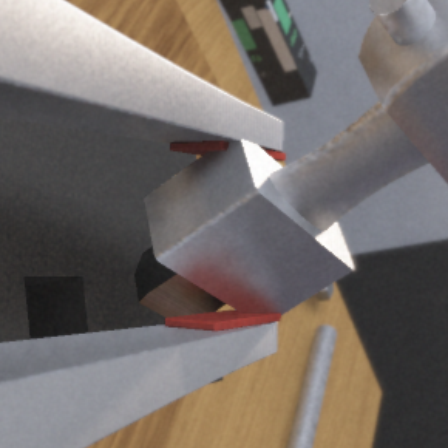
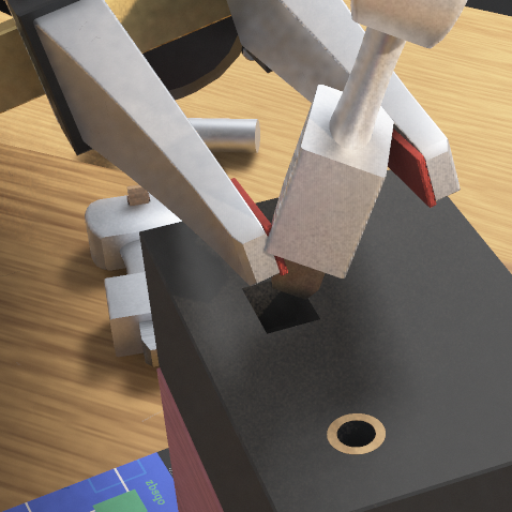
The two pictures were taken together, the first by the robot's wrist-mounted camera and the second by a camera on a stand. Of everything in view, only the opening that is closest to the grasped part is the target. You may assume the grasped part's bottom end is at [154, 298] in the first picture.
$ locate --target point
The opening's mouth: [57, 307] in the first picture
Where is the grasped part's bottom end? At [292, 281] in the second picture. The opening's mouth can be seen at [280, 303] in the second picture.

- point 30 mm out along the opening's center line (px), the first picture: [228, 279]
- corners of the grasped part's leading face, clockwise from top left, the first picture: [134, 274], [169, 295], [175, 322], [138, 302]
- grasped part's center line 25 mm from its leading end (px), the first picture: [277, 217]
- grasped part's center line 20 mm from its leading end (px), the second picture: [331, 179]
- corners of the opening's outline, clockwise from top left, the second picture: [241, 288], [293, 274], [320, 319], [266, 333]
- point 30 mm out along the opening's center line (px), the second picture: [269, 160]
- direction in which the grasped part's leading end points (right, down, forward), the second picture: [-0.32, 0.81, 0.48]
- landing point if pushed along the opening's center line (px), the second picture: [296, 335]
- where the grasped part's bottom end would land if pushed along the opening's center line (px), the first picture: [94, 308]
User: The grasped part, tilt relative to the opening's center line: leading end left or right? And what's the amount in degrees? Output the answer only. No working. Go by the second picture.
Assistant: 21° left
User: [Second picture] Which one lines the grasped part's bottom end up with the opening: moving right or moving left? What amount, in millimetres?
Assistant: 2 mm left
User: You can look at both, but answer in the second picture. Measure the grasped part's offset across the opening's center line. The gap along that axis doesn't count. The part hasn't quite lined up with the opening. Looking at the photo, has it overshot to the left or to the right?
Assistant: It has overshot to the right.
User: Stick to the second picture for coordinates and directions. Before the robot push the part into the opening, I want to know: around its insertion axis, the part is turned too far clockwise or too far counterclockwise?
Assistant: Too far clockwise
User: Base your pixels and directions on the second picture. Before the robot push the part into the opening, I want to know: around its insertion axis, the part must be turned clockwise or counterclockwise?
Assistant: Counterclockwise
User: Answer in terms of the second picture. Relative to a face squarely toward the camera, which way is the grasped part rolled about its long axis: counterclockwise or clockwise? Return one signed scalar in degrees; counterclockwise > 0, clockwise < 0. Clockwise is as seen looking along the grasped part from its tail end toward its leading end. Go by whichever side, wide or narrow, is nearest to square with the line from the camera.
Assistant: 3
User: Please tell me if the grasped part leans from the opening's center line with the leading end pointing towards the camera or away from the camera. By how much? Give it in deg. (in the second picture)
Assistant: 6° towards
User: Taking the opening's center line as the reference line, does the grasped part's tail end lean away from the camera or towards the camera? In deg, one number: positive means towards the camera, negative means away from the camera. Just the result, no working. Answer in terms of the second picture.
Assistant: -6
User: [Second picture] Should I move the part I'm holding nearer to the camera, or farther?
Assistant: I should move it farther.
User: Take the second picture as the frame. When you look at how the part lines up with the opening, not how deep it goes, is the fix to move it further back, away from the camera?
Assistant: Yes
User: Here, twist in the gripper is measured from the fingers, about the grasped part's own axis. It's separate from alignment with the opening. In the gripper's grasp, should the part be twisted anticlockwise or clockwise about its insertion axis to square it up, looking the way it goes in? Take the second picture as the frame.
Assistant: Anticlockwise
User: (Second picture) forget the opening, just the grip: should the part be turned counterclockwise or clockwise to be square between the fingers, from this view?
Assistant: counterclockwise
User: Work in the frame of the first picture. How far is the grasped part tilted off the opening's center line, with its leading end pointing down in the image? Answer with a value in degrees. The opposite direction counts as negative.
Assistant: 22
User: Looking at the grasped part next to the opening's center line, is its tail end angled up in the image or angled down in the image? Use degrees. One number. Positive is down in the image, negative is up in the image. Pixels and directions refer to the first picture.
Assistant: -22
